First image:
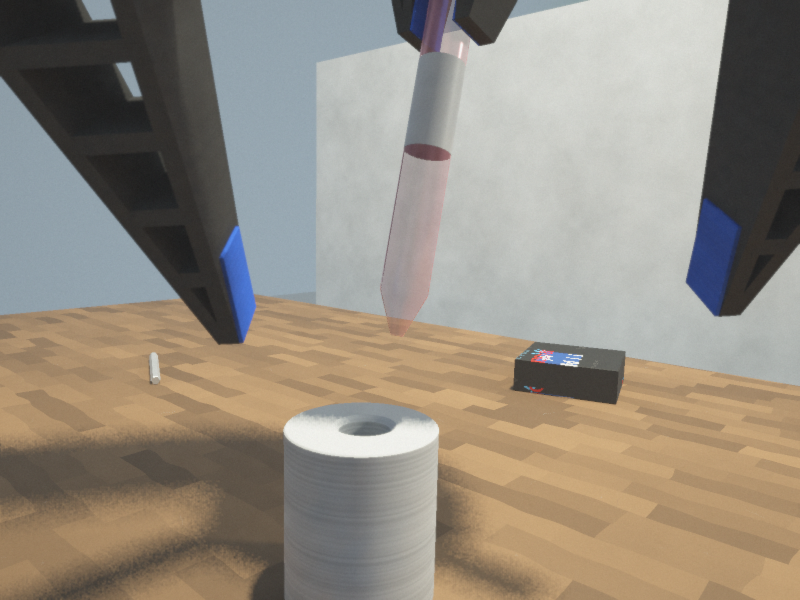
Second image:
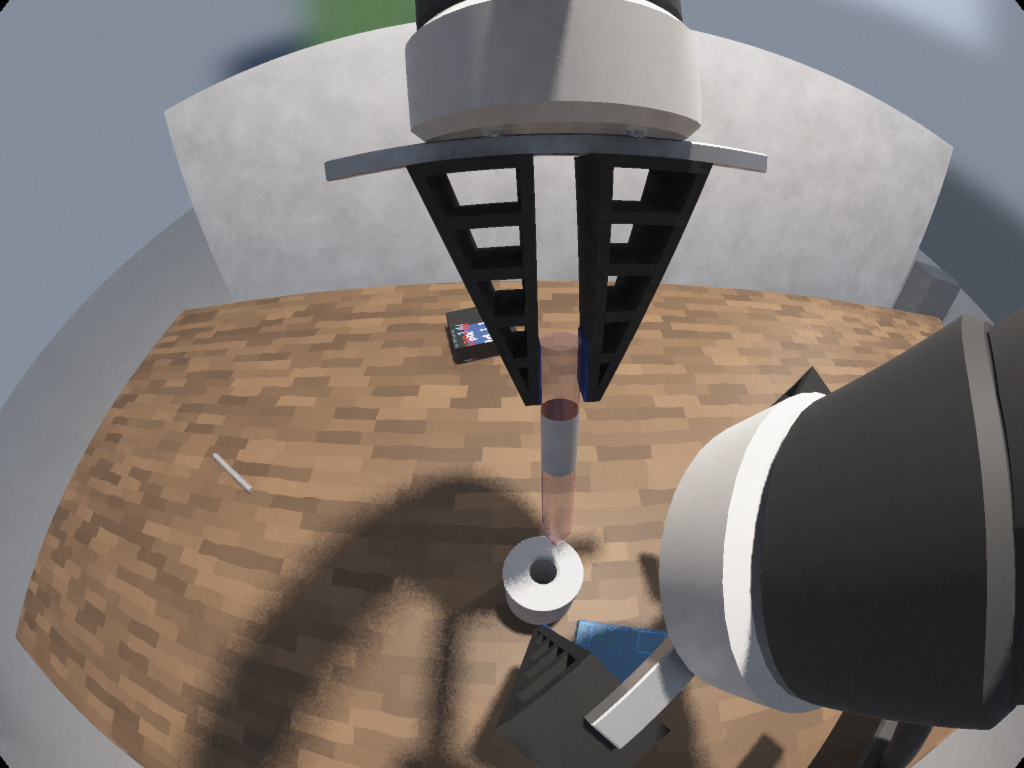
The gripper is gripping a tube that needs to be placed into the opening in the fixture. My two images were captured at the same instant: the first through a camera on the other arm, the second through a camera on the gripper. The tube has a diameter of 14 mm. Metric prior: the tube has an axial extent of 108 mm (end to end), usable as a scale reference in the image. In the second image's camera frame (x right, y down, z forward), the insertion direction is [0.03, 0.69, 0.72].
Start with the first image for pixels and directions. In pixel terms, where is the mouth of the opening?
x=364, y=424
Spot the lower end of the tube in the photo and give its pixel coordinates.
x=396, y=336
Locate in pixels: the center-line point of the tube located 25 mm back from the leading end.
x=411, y=250
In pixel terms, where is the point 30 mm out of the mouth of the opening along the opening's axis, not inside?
x=366, y=322
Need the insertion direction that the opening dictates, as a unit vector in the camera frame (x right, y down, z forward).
[-0.02, 0.99, 0.14]
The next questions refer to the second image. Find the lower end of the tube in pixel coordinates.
x=556, y=542
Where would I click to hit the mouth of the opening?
x=543, y=570
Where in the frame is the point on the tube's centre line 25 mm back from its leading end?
x=557, y=511
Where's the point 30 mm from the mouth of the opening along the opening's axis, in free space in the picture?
x=545, y=553
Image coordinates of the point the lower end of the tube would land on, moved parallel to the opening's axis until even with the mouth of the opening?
x=552, y=558
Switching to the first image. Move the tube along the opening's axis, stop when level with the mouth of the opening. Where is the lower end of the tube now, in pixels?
x=394, y=423
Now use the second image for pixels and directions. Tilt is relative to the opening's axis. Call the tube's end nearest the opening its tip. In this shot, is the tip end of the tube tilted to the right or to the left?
It's tilted to the right.
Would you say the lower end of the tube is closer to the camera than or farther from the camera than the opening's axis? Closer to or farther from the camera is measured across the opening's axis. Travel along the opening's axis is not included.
farther
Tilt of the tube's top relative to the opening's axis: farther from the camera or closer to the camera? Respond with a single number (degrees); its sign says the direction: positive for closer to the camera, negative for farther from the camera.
-14.2
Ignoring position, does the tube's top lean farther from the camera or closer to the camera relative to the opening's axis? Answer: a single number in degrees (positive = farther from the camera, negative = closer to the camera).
14.2
